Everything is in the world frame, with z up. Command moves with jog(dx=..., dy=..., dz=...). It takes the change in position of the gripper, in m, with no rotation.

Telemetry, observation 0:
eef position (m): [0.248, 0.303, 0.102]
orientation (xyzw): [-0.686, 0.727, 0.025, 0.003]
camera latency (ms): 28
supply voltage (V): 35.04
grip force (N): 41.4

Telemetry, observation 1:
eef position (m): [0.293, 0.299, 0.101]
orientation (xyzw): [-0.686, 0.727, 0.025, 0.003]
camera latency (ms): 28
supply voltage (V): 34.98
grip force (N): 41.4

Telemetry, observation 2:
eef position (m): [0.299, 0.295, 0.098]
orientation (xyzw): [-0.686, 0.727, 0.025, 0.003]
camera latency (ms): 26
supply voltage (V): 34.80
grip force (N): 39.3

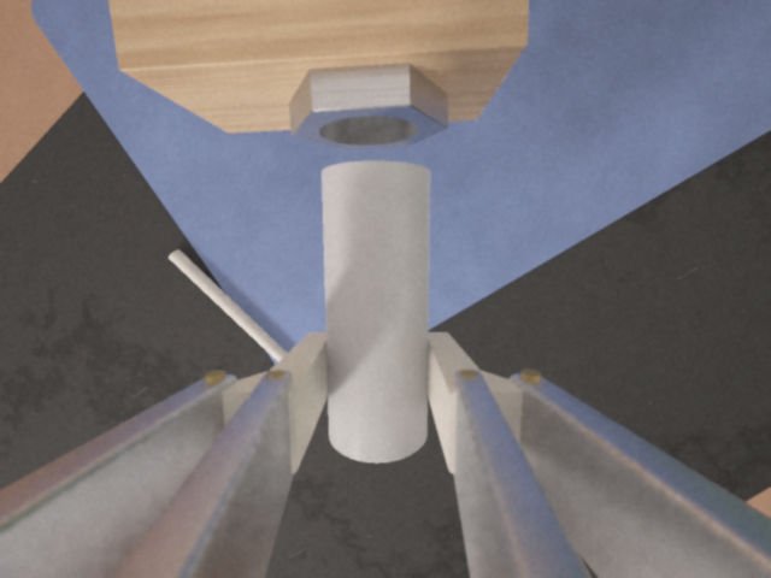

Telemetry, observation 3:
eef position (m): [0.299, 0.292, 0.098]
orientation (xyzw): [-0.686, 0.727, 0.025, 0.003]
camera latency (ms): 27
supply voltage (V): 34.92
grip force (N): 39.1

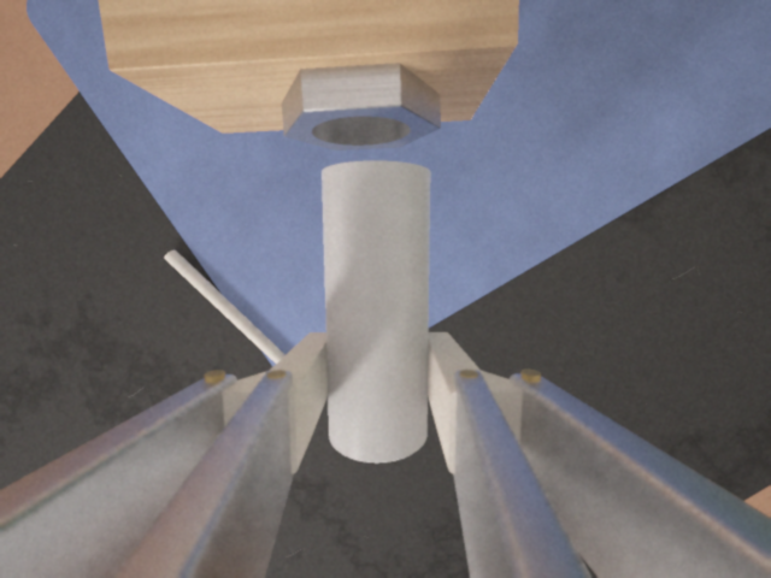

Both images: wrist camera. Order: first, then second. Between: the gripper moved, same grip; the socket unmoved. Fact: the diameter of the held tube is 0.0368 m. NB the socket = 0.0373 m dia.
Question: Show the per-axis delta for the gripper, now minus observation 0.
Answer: [0.051, -0.011, -0.004]

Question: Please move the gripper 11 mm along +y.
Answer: jog(dx=0.000, dy=0.011, dz=0.000)
